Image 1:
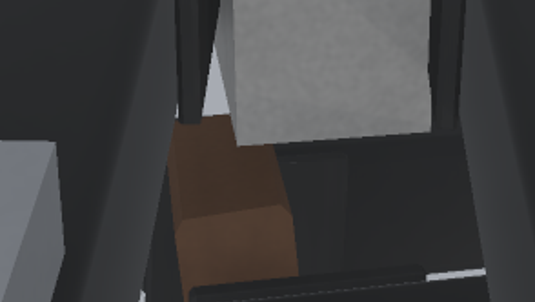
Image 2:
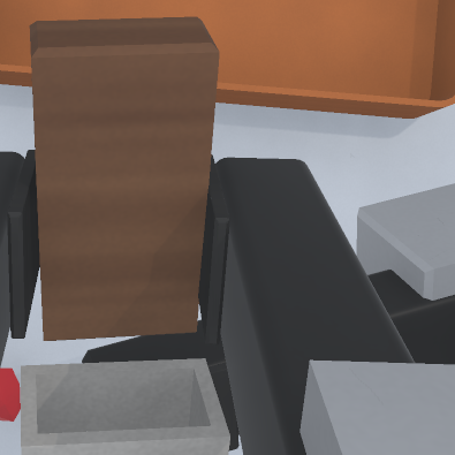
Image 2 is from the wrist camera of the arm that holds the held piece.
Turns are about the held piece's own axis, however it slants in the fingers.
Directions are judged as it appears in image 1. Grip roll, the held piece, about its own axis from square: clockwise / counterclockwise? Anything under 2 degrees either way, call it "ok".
clockwise
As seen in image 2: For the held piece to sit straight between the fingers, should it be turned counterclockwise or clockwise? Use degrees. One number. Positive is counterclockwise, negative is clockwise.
-7
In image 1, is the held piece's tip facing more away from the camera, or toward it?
toward
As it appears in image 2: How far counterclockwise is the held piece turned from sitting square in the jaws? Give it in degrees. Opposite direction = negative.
7
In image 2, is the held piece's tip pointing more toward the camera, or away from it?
away
